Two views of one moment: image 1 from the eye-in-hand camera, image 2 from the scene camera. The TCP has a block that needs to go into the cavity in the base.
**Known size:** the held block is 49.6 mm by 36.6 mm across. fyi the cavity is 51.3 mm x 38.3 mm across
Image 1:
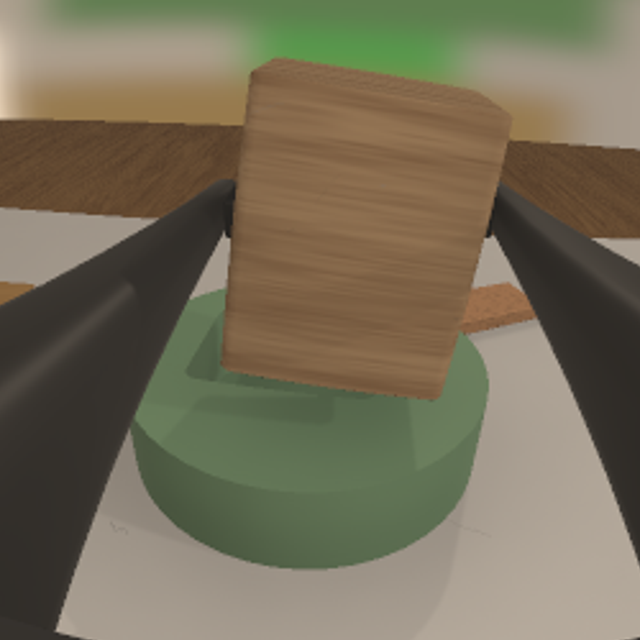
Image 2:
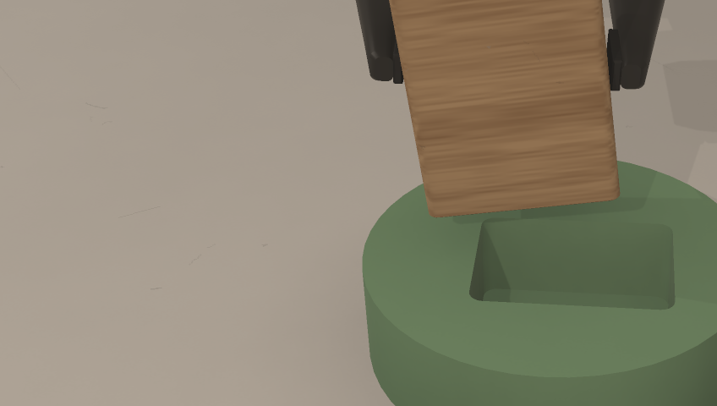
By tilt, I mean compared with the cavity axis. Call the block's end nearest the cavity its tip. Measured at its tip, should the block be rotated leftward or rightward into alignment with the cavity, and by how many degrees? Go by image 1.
Rightward, 6°

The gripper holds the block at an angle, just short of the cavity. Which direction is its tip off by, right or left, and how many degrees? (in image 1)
Left, 6 degrees

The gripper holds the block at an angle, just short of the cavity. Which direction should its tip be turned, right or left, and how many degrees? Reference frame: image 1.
Right, 6 degrees

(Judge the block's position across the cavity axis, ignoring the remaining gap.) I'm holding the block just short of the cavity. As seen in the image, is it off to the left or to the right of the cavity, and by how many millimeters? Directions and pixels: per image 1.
To the right, 11.7 mm

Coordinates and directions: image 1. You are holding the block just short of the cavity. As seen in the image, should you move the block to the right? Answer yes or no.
No

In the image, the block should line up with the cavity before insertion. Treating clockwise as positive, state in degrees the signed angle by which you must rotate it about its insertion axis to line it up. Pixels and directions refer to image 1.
+4°

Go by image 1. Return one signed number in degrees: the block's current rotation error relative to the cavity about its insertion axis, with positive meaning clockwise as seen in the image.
-4

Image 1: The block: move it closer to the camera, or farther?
Farther

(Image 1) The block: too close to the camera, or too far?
Too close

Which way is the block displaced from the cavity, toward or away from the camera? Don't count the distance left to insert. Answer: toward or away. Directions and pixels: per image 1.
toward
